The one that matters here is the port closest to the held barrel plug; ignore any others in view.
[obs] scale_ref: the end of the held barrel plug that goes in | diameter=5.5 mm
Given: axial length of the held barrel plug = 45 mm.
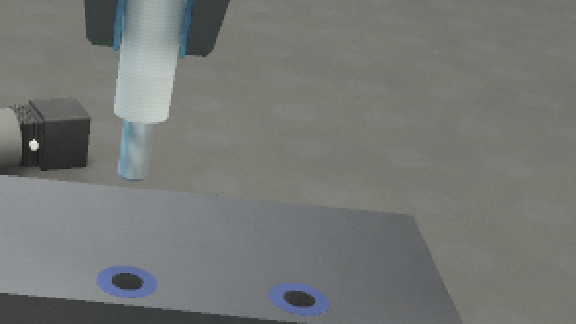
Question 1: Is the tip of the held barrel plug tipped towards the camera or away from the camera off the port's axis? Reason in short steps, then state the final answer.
If it were straight, the held barrel plug would be seen about 66° from end-on
It's seen about 68° from end-on
Its rear end leans 68 - 66 = 2° away from the camera, so its tip points towards the camera
=> towards

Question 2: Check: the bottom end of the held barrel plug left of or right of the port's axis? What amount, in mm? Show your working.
Tip at (132, 177), port at (127, 281)
Gap along the axis ≈ 20.8 mm
Pushed straight in, it lands at (119, 280)
Its miss has a component of 8.1 px left
Scale that way ≈ 5.2 px/mm
Offset = 8.1 / 5.2 = 1.6 mm
=> 1.6 mm left

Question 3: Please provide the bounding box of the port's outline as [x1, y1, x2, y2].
[111, 273, 143, 290]

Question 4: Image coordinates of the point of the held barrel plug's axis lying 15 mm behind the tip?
(144, 88)

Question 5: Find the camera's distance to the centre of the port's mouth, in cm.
16.7 cm

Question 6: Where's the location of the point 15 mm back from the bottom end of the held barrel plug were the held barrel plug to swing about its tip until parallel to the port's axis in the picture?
(143, 89)
